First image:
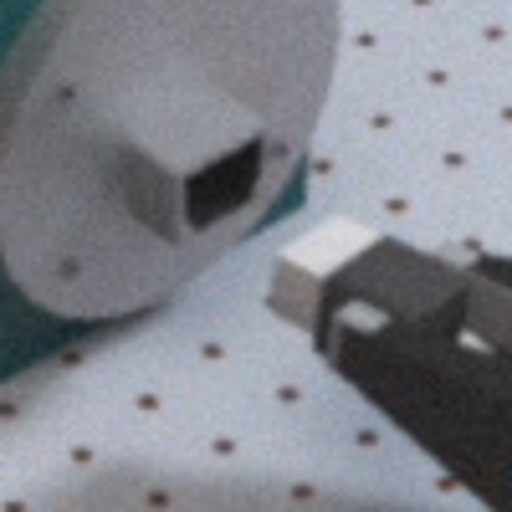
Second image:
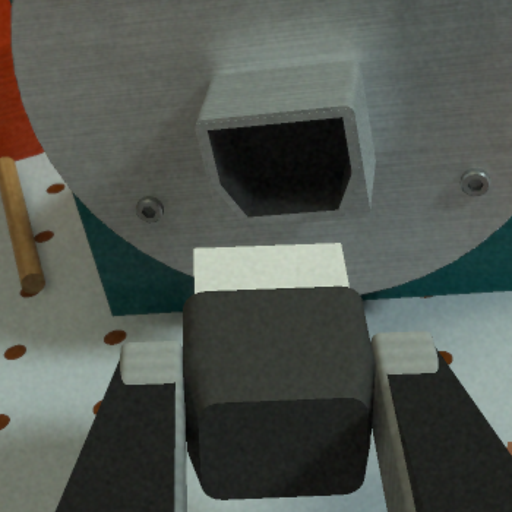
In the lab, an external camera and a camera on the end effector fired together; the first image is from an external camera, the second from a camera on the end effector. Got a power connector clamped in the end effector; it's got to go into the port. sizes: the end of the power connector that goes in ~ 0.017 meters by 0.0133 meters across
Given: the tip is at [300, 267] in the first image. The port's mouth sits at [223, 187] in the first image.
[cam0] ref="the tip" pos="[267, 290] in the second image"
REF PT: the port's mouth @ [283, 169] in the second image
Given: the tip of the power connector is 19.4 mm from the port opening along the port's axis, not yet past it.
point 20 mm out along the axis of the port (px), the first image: [305, 246]
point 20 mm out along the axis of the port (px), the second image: [263, 261]
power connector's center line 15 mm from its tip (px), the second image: [275, 372]
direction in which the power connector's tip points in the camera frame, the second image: [-0.05, -0.58, 0.81]
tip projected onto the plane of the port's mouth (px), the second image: [286, 200]
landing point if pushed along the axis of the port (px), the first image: [221, 210]
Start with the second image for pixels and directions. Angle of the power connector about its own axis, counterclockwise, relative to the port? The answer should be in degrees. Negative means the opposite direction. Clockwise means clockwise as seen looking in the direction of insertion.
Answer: -10.3
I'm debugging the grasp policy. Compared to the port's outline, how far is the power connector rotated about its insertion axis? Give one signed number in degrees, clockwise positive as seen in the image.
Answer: 10.3°
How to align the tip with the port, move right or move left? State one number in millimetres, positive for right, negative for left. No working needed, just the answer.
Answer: -1.2
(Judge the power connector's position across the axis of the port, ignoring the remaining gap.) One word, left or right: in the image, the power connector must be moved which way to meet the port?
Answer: left
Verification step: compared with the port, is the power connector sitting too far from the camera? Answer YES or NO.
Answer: YES
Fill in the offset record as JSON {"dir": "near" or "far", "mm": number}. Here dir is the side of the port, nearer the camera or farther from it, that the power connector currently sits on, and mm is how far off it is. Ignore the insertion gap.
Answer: {"dir": "far", "mm": 4.5}
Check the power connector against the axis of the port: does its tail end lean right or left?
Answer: right
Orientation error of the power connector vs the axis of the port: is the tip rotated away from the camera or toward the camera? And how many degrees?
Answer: away, 3.1°
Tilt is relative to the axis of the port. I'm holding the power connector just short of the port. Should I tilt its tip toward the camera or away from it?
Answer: Toward the camera.
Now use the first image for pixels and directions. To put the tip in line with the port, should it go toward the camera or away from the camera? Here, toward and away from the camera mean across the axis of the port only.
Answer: toward
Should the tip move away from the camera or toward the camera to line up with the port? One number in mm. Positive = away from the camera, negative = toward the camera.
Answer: -3.4
